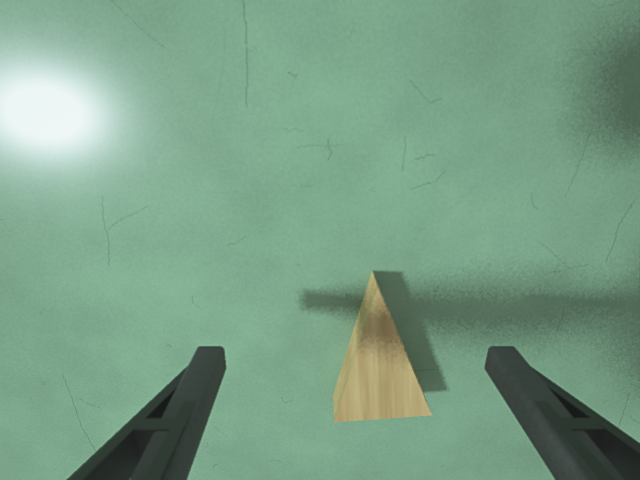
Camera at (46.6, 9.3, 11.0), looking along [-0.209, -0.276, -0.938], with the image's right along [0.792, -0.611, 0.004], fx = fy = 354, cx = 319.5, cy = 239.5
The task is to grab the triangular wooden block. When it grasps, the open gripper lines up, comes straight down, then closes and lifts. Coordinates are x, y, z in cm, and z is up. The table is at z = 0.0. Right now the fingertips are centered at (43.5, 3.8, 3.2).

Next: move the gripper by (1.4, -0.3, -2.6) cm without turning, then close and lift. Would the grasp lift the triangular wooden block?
Yes.

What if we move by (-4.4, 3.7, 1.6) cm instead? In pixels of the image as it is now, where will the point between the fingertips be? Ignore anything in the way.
(104, 393)

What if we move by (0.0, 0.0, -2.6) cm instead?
(348, 306)

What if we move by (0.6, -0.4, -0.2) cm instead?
(381, 351)

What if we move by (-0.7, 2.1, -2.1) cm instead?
(290, 281)
